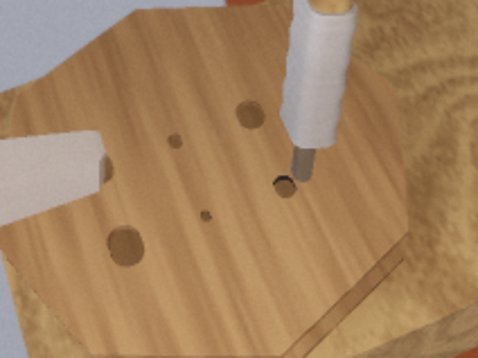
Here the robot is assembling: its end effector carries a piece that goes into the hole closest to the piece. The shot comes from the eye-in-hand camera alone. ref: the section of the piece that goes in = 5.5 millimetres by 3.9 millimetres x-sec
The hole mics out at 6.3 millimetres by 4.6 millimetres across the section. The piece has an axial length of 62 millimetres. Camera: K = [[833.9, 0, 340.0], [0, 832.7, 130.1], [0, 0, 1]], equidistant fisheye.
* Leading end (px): (301, 173)
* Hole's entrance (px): (284, 186)
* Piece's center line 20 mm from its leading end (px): (311, 99)
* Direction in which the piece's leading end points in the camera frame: [-0.14, 0.77, 0.63]
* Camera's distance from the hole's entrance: 18.9 cm
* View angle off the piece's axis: 48 degrees
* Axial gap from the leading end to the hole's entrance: 11.3 mm
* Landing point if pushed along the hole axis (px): (302, 199)
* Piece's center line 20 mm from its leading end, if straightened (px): (298, 119)
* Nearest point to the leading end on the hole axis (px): (282, 160)
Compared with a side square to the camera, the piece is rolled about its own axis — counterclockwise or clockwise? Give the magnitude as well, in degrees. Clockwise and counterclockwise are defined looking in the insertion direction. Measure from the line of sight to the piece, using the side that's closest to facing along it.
23 degrees counterclockwise
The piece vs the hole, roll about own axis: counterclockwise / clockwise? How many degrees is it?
6 degrees clockwise
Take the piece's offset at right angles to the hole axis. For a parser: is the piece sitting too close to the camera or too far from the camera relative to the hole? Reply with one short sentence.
It is too close to the camera.
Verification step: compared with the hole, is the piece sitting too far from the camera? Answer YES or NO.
NO
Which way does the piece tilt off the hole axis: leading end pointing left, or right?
Left
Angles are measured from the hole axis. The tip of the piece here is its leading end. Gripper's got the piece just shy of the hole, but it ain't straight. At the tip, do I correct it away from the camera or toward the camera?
Away
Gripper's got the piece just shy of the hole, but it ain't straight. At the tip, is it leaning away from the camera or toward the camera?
Toward
